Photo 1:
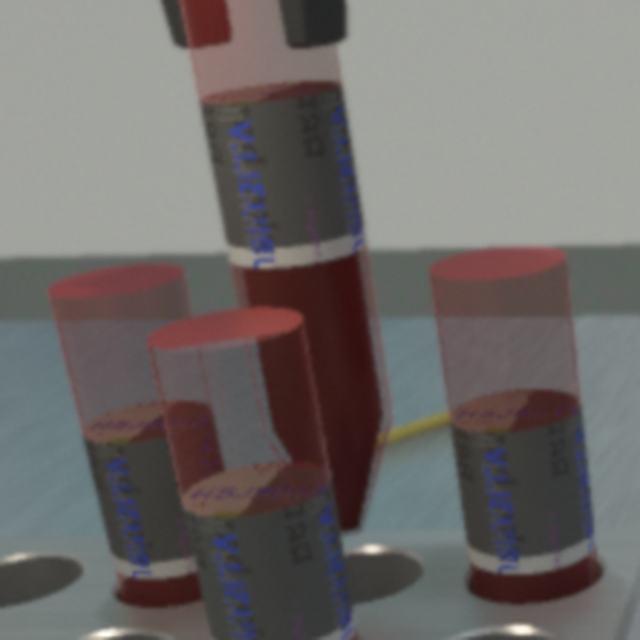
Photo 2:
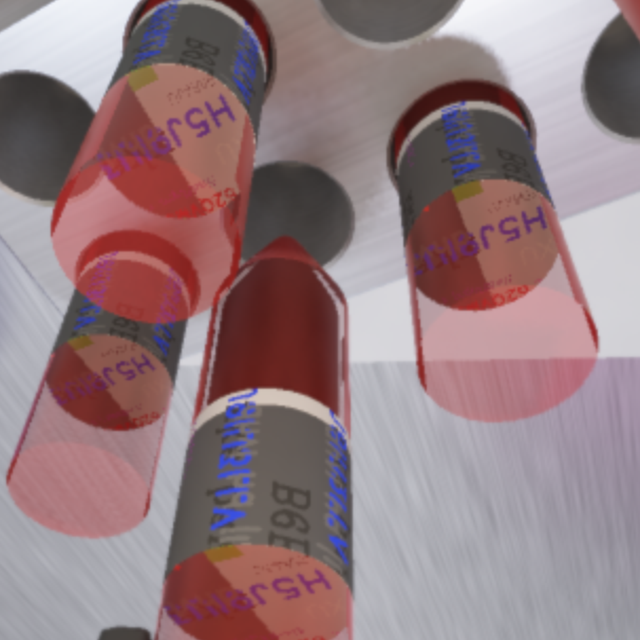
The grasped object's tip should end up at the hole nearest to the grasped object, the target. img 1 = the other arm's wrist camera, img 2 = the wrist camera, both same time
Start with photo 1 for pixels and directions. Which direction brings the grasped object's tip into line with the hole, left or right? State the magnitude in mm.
0 mm
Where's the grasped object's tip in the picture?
(347, 530)
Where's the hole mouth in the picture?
(355, 575)
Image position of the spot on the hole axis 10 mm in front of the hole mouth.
(346, 522)
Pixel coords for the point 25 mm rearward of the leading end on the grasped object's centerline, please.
(323, 392)
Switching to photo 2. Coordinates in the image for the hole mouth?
(286, 223)
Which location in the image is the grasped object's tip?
(285, 249)
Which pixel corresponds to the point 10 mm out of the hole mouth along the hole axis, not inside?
(284, 254)
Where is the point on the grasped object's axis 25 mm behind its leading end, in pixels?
(278, 338)
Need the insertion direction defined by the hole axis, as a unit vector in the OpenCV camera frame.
[0.07, -0.71, 0.71]
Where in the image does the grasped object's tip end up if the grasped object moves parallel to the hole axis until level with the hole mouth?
(287, 223)
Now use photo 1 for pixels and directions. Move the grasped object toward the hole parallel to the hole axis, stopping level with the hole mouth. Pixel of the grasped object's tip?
(355, 575)
